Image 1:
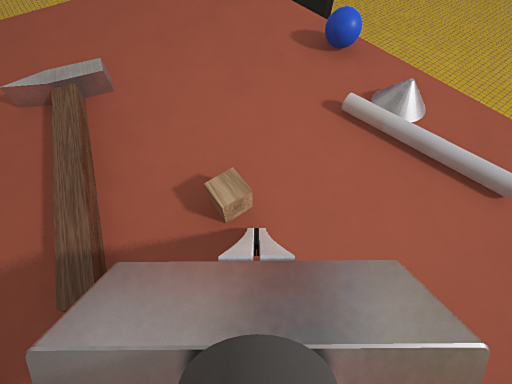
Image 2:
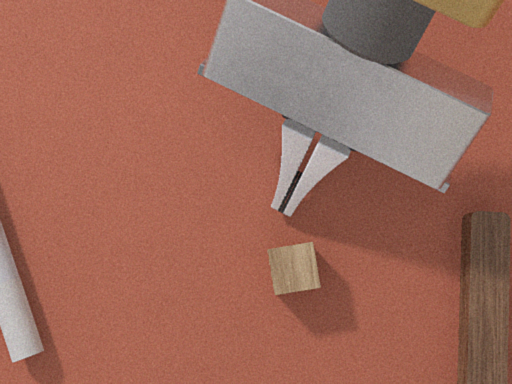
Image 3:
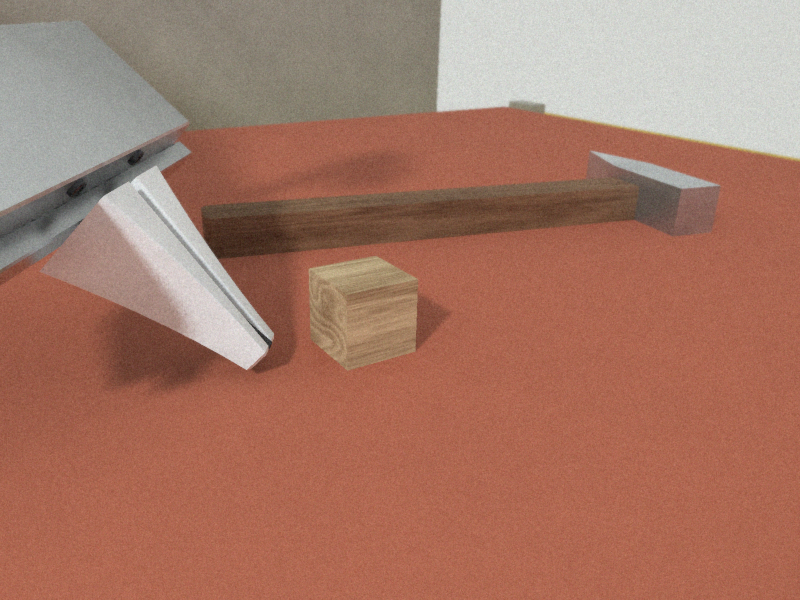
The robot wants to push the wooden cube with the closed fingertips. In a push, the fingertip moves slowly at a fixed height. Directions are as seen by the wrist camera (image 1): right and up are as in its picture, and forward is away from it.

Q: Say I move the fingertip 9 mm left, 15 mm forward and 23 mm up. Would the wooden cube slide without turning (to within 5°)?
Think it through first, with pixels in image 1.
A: The push goes from (256, 233) to (244, 197).
In image 1, it goes mostly up.
The center of mass is at (229, 195). Projected to the push's height, it's at (230, 199).
The push's line passes right of the center of mass.
Pushing up, right of the center of mass, turns it counterclockwise.
Answer: No
